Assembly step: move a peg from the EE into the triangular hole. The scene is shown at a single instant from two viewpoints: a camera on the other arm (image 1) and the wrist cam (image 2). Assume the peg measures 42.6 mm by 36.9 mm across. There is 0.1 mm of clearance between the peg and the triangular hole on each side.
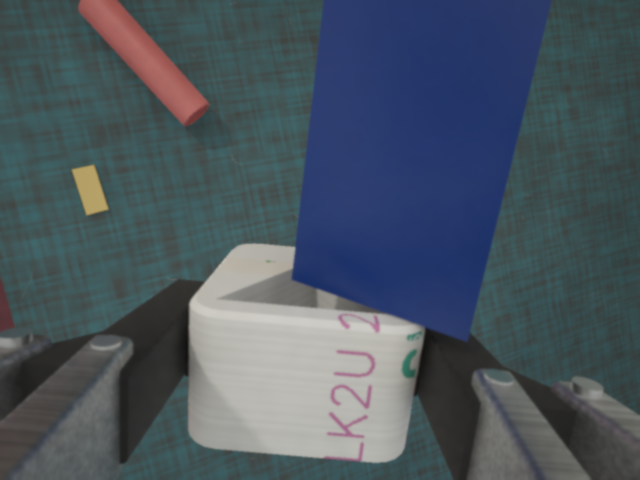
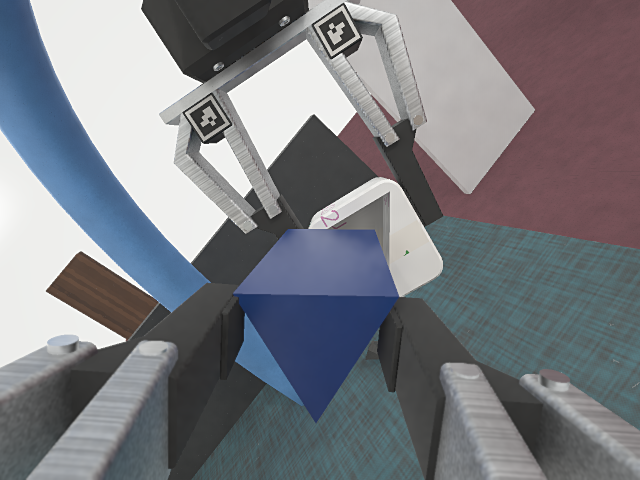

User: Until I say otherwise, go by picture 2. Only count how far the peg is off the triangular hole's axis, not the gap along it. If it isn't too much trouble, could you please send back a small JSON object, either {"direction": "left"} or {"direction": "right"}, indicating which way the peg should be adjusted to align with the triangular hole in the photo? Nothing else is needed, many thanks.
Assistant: {"direction": "right"}
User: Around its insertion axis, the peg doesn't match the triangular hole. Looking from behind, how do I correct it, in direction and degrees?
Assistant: Counter-clockwise by 31°
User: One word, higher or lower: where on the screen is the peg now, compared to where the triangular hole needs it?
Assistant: lower
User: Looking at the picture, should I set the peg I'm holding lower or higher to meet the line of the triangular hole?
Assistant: higher
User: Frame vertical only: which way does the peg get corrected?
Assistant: Toward the top
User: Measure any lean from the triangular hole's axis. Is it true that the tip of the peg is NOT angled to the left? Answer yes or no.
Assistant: yes
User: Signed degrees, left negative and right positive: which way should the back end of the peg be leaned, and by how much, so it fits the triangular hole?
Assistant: +2°
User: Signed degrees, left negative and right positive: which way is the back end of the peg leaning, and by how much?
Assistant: -2°
